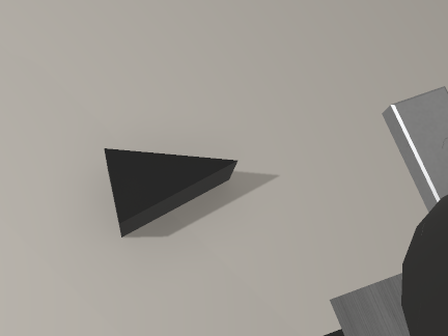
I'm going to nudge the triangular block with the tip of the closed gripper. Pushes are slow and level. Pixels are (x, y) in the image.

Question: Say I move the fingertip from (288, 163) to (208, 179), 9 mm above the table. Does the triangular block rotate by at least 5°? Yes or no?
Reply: No
